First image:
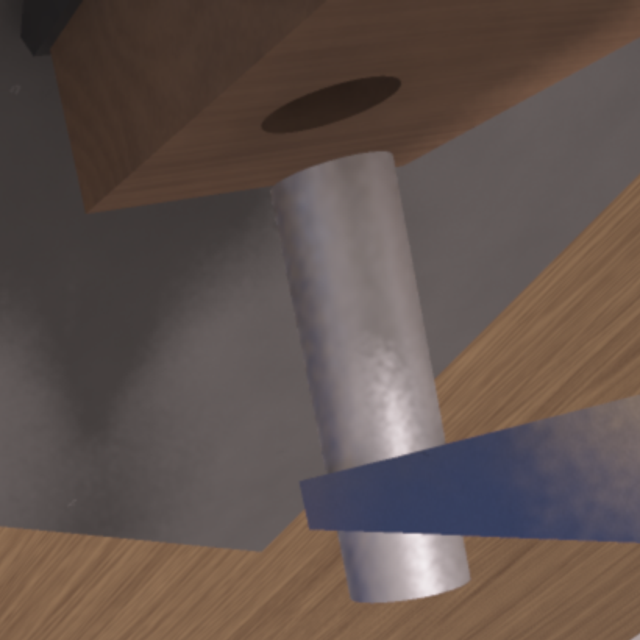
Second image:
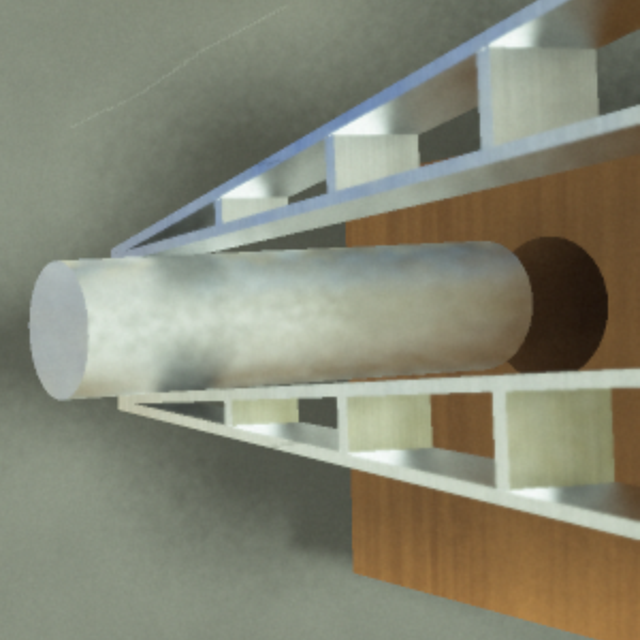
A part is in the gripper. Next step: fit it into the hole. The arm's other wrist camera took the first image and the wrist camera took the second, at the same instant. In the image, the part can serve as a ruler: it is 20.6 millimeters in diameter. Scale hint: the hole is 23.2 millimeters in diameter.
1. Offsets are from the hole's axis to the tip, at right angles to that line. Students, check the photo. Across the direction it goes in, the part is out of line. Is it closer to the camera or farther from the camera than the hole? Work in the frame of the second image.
Farther
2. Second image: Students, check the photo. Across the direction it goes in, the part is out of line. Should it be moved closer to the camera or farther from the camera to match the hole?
Closer
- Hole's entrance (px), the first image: [329, 106]
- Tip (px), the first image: [330, 174]
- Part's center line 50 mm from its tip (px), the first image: [385, 462]
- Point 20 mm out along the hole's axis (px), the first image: [352, 226]
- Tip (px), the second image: [480, 305]
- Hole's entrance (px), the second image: [545, 309]
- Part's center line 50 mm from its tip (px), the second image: [197, 322]
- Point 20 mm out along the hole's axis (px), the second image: [437, 315]
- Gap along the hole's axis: 11 mm
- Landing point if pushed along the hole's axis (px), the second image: [536, 302]
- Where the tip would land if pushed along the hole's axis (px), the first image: [318, 111]
